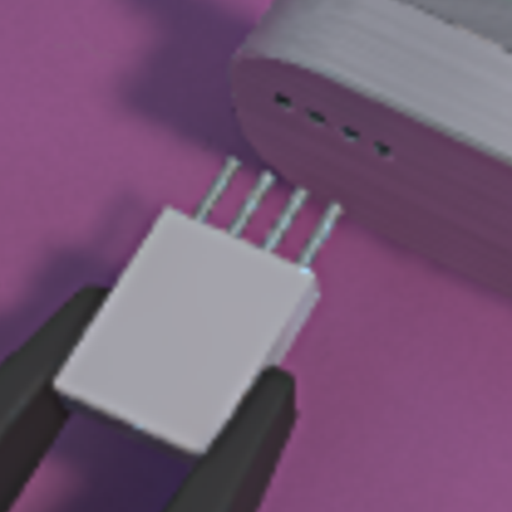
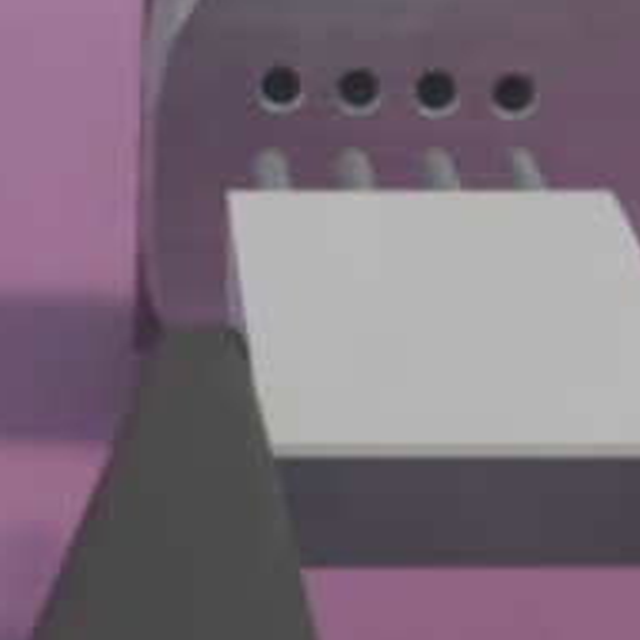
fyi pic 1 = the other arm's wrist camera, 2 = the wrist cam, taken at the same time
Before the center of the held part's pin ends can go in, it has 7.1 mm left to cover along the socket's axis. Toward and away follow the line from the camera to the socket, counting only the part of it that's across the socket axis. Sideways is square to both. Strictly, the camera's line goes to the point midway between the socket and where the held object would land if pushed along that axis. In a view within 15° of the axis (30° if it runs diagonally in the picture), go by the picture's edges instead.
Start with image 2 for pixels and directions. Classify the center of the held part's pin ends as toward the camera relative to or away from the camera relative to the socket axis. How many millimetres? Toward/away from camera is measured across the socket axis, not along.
away, 0.3 mm
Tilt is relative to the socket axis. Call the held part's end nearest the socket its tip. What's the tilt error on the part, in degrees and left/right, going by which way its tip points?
2° left
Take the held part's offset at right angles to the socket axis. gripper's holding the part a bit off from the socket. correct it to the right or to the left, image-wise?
to the right
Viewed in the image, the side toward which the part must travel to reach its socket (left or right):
Right
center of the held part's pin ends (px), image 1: (285, 184)
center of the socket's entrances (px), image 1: (332, 125)
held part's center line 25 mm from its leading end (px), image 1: (144, 410)
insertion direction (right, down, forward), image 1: [0.46, -0.80, 0.38]
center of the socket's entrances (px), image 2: (397, 91)
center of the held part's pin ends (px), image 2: (393, 164)
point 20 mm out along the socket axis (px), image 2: (446, 289)
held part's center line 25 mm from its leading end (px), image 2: (488, 473)
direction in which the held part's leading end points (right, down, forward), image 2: [0.00, -0.30, 0.95]
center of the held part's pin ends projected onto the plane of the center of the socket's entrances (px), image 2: (379, 103)
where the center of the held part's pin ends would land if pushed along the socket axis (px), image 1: (325, 125)
